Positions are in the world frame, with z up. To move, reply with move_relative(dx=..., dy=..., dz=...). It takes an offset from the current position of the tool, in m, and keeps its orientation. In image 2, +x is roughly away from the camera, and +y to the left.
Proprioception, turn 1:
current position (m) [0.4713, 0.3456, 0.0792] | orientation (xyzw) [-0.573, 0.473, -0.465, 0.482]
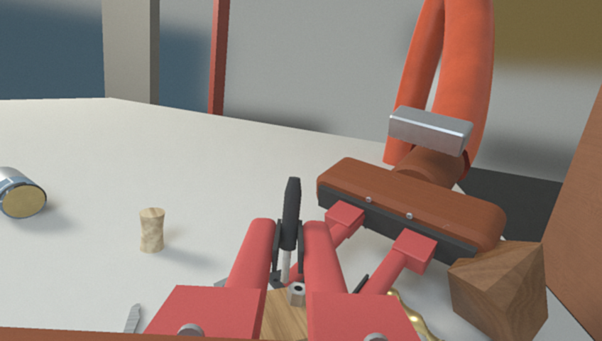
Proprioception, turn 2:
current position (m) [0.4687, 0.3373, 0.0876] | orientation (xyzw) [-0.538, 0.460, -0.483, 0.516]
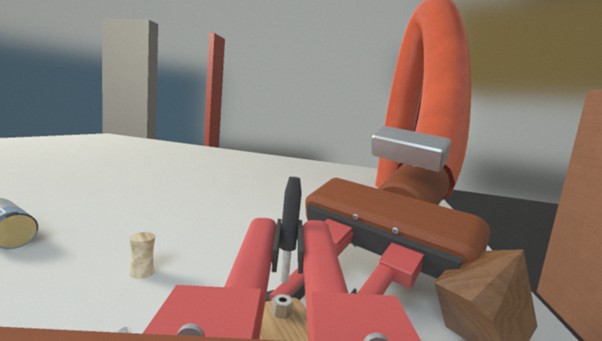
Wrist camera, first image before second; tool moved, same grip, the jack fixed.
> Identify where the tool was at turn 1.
[0.4713, 0.3456, 0.0792]
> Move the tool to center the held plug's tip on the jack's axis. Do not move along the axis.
move_relative(dx=0.0000, dy=-0.0001, dz=0.0000)
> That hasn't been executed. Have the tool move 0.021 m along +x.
move_relative(dx=0.0210, dy=0.0000, dz=0.0000)
